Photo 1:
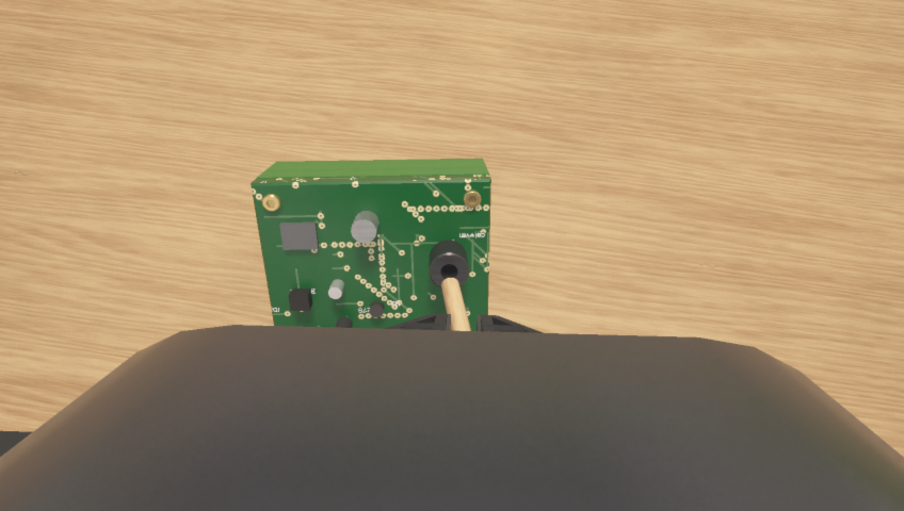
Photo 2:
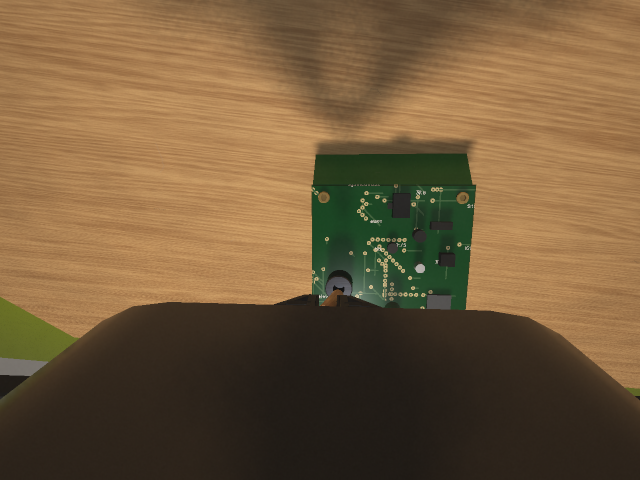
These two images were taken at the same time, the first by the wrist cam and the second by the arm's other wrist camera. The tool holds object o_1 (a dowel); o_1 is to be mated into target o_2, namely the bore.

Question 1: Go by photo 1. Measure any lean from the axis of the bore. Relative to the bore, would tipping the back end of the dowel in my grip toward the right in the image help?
No
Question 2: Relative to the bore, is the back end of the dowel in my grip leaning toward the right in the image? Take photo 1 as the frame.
Yes
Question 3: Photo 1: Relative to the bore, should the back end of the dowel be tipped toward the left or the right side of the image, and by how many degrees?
Toward the left side, 5 degrees
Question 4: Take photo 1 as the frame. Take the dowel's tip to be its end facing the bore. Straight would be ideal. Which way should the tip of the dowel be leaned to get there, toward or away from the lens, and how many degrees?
Away from the lens, 8°
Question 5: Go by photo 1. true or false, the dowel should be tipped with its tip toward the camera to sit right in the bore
false
